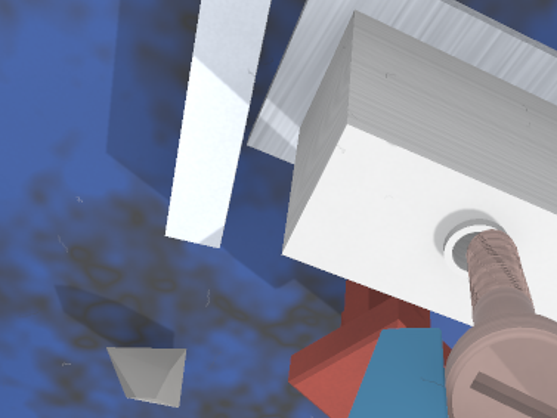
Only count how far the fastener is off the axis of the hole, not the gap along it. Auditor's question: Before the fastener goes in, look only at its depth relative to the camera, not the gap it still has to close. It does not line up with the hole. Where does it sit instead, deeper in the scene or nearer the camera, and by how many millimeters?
Nearer the camera, 7.0 mm
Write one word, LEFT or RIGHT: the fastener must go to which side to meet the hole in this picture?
LEFT
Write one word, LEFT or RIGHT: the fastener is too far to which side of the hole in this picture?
RIGHT
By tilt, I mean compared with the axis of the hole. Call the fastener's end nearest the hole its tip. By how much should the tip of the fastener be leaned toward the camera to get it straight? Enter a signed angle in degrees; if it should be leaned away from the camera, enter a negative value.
21°
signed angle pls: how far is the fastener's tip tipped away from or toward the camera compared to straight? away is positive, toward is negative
+21°
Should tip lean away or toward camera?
toward
